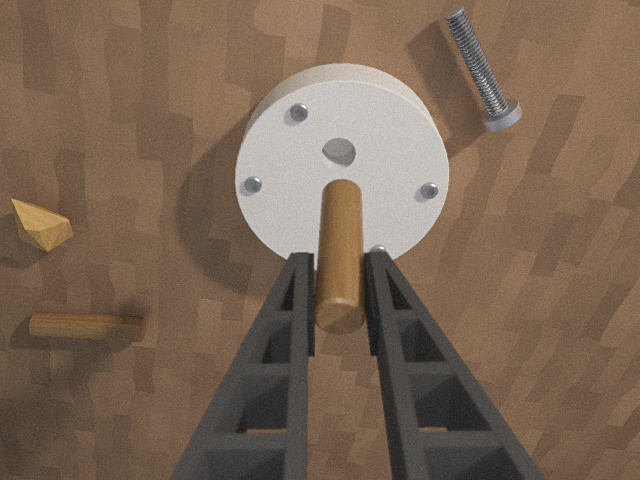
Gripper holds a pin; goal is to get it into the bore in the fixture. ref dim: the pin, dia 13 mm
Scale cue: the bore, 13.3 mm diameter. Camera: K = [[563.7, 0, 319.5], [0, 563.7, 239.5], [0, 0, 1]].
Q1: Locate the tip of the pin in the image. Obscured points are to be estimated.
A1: (341, 194)
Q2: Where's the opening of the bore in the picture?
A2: (338, 153)
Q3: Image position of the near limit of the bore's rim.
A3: (337, 137)
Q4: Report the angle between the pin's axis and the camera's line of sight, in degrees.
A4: 34.0 degrees
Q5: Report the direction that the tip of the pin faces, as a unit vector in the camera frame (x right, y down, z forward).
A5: [0.04, -0.62, 0.78]
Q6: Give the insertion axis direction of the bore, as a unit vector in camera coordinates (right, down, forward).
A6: [0.00, -0.54, 0.84]
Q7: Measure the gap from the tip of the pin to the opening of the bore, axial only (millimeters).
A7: 40 mm
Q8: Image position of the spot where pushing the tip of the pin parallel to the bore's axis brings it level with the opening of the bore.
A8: (338, 144)
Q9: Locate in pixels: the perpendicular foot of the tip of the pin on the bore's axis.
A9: (341, 204)
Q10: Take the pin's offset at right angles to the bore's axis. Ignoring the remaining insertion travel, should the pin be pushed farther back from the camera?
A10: Yes.
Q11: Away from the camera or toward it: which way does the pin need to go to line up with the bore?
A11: away
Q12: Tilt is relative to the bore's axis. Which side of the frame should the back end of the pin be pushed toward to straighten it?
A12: Right
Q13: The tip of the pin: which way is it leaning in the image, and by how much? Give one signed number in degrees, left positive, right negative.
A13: -2.8°
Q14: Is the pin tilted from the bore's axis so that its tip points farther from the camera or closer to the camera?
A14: closer
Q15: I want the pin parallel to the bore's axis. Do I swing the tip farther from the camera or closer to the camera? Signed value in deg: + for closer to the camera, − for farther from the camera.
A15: -5.6
